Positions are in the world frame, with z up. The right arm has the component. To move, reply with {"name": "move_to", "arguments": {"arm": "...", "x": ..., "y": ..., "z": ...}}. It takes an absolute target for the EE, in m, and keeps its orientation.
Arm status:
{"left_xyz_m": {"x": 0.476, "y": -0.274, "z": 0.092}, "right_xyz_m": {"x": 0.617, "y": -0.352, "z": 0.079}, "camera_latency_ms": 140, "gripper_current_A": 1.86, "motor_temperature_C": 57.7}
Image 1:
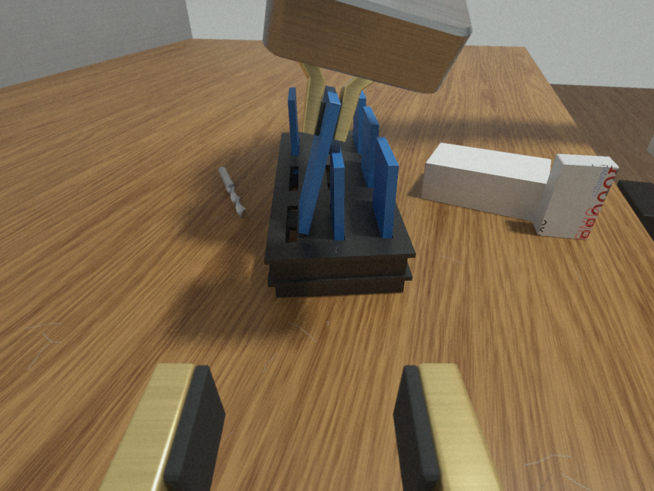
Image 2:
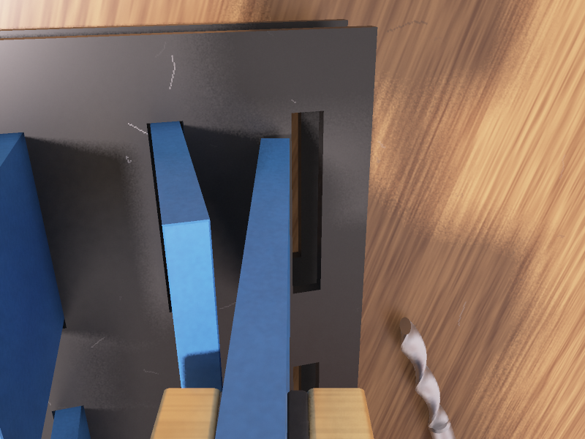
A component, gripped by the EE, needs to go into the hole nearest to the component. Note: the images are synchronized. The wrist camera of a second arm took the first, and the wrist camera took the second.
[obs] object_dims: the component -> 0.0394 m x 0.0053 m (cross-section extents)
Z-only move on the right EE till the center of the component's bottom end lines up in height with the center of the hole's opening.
{"name": "move_to", "arguments": {"arm": "right", "x": 0.617, "y": -0.352, "z": 0.077}}
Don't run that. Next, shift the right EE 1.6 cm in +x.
{"name": "move_to", "arguments": {"arm": "right", "x": 0.633, "y": -0.352, "z": 0.079}}
